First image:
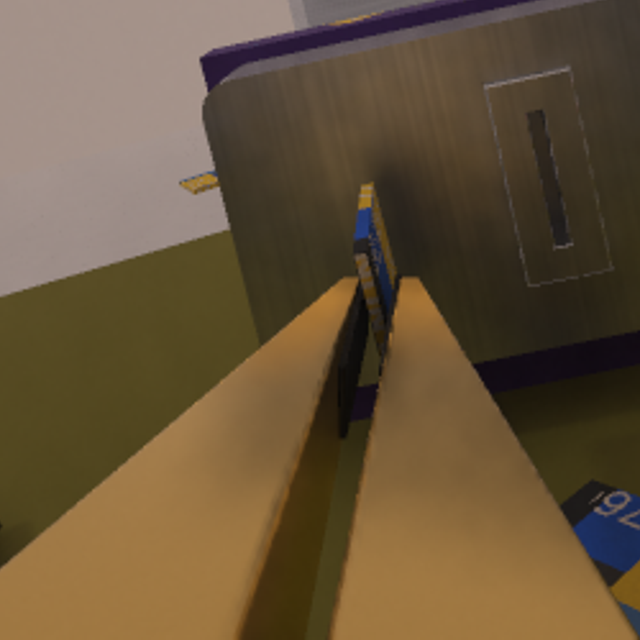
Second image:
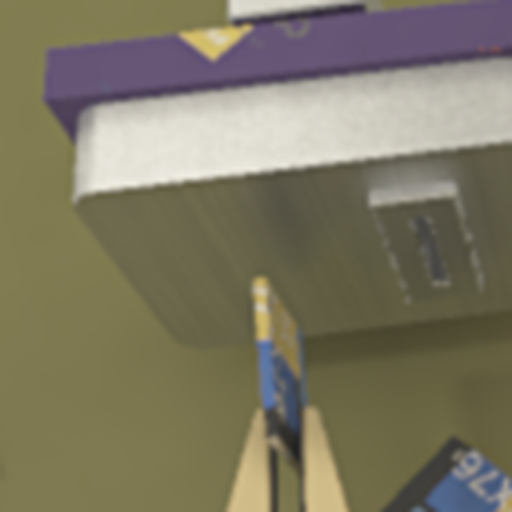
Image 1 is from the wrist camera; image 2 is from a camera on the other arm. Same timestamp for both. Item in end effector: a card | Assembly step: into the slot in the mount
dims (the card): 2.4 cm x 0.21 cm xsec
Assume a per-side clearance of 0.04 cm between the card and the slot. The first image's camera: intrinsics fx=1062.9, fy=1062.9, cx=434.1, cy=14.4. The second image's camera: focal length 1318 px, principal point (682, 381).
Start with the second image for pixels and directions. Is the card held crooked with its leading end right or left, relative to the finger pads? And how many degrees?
3 degrees left

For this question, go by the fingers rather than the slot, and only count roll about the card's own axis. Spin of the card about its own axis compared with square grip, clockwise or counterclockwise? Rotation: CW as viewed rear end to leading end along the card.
Counterclockwise

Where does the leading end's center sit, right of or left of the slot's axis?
Left

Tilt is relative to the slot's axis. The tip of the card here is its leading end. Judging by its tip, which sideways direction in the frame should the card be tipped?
Right

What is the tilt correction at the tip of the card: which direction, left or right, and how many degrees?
Right, 3°

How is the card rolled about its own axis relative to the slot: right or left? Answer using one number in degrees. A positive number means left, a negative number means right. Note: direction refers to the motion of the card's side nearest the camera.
1

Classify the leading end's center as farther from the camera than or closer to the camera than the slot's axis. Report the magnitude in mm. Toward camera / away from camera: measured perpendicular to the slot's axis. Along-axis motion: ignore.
10 mm farther

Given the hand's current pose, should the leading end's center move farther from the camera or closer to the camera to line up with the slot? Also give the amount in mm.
10 mm closer

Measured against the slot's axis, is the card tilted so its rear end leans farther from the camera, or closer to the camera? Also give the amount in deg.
1 degree farther
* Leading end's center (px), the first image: (384, 249)
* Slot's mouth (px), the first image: (549, 179)
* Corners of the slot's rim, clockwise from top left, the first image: (526, 113), (542, 110), (571, 244), (555, 247)
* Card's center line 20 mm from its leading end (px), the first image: (381, 296)
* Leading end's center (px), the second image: (278, 306)
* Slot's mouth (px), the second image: (430, 252)
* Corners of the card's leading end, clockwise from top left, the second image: (253, 279), (265, 277), (301, 332), (290, 334)
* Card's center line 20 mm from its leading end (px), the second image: (286, 401)
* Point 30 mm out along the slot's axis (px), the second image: (441, 391)
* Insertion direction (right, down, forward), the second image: [-0.15, -0.90, 0.42]
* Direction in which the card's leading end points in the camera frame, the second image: [-0.19, -0.90, 0.39]
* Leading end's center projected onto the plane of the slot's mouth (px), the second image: (277, 283)
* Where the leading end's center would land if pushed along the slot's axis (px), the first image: (386, 238)
